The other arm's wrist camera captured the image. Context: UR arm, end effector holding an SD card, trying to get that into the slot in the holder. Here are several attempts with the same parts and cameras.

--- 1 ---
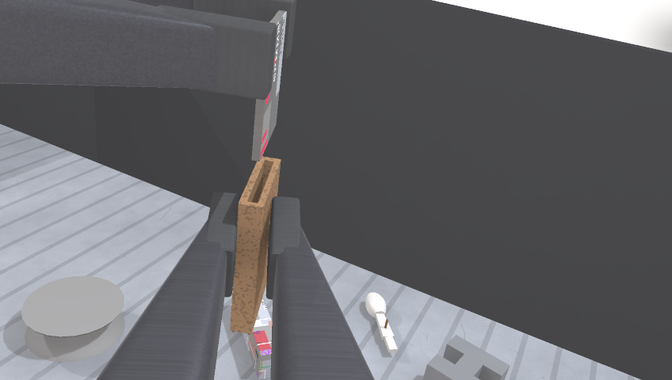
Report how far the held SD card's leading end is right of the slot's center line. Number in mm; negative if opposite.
0
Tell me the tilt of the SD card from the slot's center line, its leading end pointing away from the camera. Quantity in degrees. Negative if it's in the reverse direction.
0
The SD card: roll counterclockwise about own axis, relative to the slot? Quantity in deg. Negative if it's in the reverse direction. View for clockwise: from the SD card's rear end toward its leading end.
0
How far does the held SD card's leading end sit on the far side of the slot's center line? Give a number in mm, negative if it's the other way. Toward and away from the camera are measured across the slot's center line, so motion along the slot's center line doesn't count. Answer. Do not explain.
0
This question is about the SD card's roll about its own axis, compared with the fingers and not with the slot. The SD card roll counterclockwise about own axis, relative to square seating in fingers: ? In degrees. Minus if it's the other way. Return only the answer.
0
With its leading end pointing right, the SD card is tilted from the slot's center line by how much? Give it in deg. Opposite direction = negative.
0
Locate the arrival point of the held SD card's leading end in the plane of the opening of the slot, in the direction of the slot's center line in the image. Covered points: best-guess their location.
(261, 179)
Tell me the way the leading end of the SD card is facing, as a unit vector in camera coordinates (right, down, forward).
[-0.14, 0.86, 0.48]
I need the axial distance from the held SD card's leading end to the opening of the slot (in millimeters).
12 mm

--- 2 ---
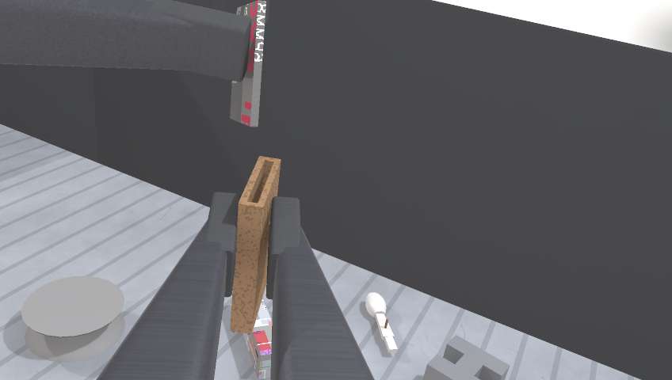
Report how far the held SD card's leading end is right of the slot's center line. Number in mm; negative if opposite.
-6
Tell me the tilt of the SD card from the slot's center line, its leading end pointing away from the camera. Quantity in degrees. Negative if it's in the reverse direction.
-19
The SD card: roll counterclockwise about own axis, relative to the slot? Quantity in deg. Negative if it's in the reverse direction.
+25
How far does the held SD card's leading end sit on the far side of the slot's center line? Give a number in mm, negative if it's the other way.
+11
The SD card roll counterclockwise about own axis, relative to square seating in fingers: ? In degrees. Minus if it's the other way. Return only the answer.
+28
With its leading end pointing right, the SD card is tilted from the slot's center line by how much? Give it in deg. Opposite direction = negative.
+1
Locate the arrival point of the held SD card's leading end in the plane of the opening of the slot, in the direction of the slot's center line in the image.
(240, 159)
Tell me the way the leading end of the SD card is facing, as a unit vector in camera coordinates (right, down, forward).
[-0.09, 0.98, 0.18]
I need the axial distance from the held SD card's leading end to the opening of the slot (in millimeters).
12 mm

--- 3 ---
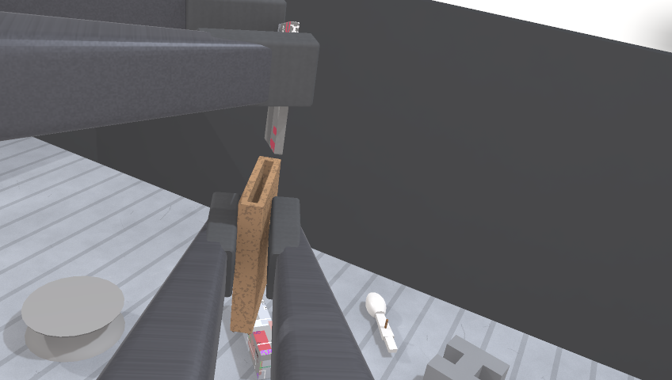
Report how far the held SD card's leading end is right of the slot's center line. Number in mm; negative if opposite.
+2
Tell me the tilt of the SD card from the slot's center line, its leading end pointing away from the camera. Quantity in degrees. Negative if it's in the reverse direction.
-17
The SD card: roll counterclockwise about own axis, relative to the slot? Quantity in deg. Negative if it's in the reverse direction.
+15
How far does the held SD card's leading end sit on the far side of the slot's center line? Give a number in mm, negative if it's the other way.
0
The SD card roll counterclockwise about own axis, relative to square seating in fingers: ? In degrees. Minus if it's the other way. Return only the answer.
-8
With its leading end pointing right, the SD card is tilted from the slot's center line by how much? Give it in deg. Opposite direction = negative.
-2
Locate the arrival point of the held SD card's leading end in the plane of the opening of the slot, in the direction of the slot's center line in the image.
(269, 181)
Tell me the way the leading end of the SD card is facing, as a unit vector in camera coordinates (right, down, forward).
[-0.15, 0.97, 0.21]
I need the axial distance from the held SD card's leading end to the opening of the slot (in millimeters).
11 mm
